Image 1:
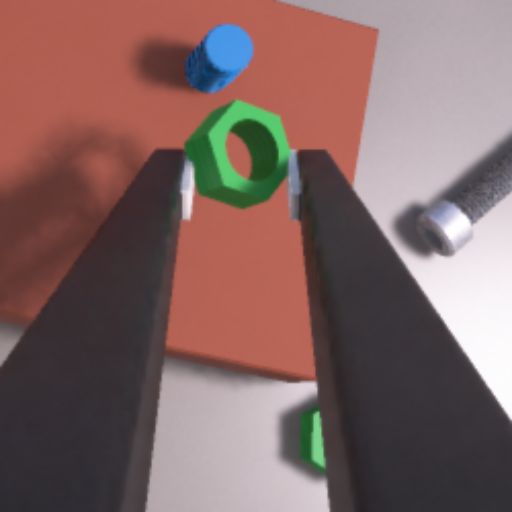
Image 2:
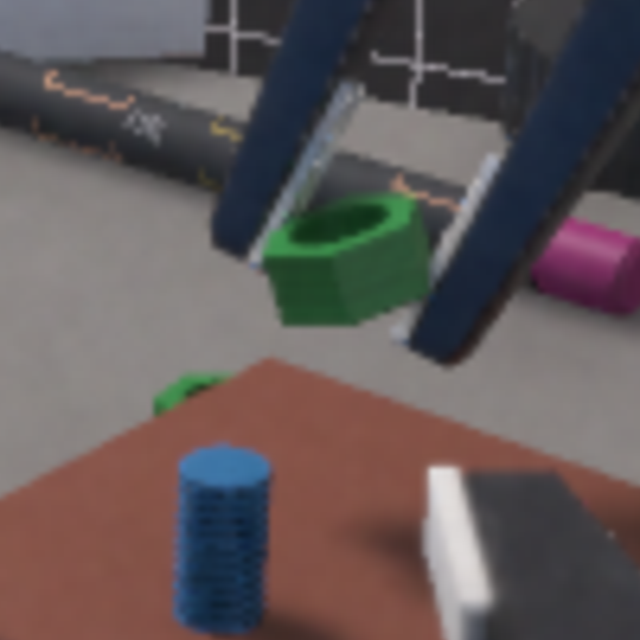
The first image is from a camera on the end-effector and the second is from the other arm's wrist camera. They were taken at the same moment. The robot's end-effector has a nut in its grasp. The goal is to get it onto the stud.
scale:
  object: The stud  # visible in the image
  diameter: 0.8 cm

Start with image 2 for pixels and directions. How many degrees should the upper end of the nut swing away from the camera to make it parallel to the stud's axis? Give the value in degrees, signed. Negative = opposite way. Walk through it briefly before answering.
If it were straight, the nut would be seen about 66° from end-on
It's seen about 71° from end-on
Its upper end leans 71 - 66 = 5° away from the camera, so its leading end points toward the camera
=> -5

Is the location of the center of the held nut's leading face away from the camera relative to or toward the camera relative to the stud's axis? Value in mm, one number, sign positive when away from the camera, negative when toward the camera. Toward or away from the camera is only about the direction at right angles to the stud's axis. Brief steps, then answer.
Image 2: leading end at [359, 297], stud at [225, 465]
Image 1: leading end at [225, 160], stud at [229, 47]
Let g be the gap along the axis, d the offset away from image 2's camera, and s the offset to the right in image 2
s ≈ 10.4 mm
In image 2 it looks 14.9 mm out along the axis: 0.9 g + 0.44 d - 0.01 s = 14.9
In image 1 it looks 10.7 mm across the axis (right is positive): 0.91 d - 0.42 s = 10.7
Solving: g = 8.6 mm, d = 16.6 mm
=> 16.6

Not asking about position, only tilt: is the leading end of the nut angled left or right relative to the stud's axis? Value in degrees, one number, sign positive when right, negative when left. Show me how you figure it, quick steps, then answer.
Leading end at [359, 297]
10 mm back along its center line: [329, 190]
If it were straight, that would be at [366, 189]
The difference has a component of 36.6 px left
At about 11.82 px/mm, that's 36.6 / 11.82 = 3.1 mm
Its upper end leans asin(3.1 / 10) = 18° that way, so its leading end points right
=> 18
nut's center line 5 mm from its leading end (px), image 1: [245, 152]
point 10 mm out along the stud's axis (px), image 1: [247, 28]
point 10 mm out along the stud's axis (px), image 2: [231, 355]
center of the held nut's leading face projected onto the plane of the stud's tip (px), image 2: [353, 386]
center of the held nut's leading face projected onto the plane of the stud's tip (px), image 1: [211, 171]

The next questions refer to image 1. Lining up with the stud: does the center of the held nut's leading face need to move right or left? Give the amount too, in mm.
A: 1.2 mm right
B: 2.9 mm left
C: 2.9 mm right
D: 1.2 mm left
C

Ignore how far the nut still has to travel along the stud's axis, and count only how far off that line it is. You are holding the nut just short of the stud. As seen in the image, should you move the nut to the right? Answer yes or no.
Yes

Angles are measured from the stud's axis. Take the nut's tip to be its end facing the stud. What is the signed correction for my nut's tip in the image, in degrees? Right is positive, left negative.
18°

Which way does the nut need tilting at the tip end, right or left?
Right
